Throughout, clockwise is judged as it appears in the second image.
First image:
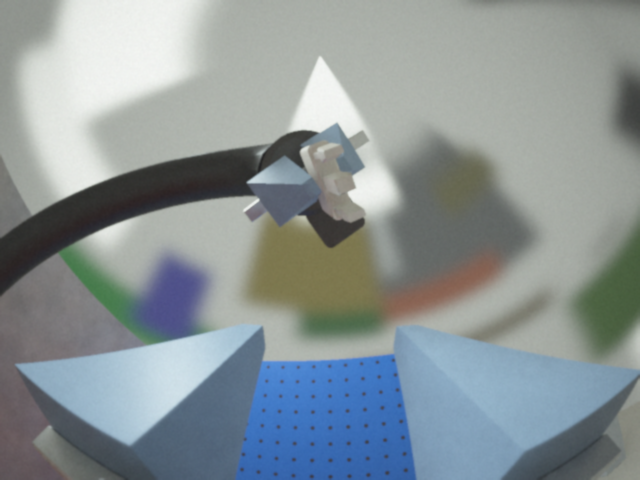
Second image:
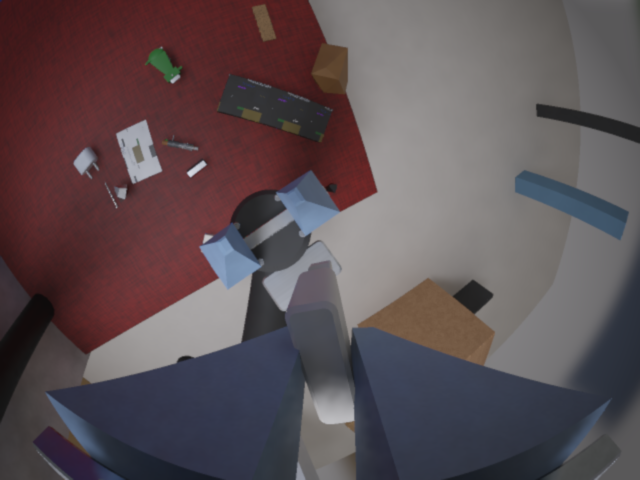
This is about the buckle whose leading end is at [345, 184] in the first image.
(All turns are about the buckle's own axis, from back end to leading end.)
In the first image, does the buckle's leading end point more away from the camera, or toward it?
toward

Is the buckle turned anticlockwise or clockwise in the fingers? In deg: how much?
12.2 deg anticlockwise
